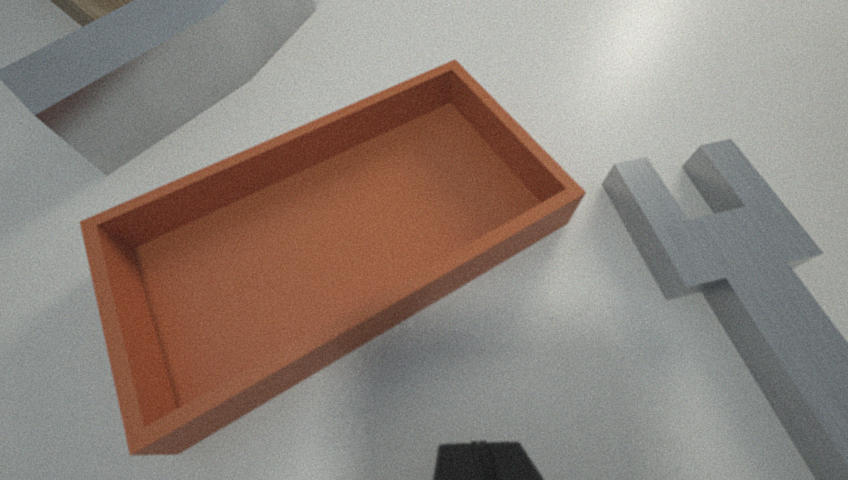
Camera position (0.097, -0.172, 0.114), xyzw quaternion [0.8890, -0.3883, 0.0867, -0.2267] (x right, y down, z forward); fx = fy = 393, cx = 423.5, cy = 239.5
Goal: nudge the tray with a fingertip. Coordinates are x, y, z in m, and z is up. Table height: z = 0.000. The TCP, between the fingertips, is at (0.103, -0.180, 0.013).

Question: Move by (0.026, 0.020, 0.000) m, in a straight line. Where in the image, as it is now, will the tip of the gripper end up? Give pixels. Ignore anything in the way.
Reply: (483, 313)

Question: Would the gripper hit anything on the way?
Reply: No.

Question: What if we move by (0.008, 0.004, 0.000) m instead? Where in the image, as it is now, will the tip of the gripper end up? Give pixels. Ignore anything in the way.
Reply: (488, 413)

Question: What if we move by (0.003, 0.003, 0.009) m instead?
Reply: (481, 430)

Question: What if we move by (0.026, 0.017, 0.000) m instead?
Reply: (491, 318)
